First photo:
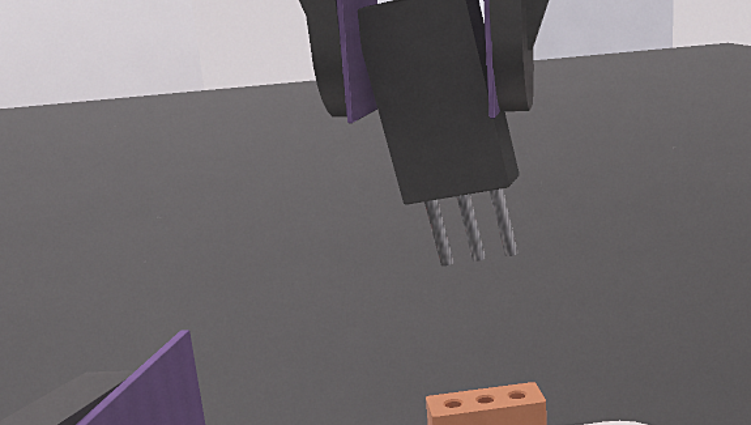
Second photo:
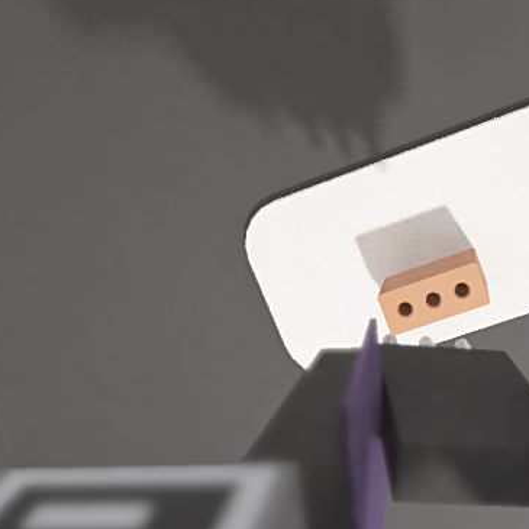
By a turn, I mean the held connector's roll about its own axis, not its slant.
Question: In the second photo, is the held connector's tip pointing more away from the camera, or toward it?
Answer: away

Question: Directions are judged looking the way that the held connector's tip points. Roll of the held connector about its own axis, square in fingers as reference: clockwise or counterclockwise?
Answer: clockwise

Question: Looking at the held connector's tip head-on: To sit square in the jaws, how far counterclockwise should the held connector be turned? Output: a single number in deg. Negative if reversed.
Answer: -9

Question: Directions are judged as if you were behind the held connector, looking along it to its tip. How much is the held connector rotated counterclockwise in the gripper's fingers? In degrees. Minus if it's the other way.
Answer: -9
